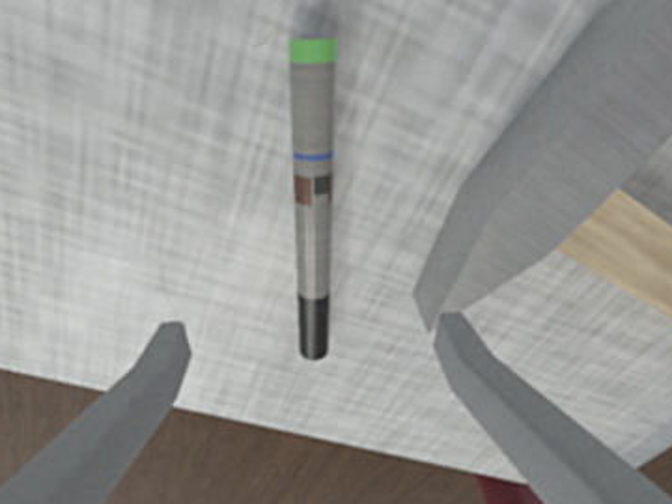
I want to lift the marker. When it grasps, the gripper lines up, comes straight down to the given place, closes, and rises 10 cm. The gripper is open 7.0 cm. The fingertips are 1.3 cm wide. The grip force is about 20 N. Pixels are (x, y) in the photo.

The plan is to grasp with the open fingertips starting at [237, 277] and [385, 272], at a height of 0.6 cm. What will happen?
It's held firmly, and lifts cleanly.
